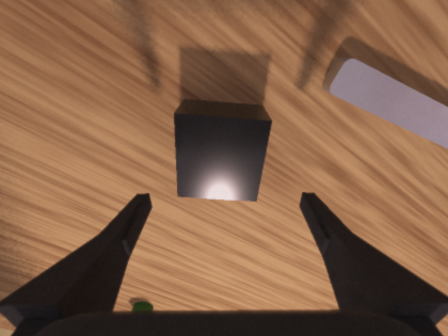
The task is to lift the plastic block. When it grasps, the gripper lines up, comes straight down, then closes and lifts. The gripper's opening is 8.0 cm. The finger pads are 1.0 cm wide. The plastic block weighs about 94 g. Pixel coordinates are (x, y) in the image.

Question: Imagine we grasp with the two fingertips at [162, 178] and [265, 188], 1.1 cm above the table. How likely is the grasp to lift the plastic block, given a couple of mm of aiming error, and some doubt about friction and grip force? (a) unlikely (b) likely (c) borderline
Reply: c
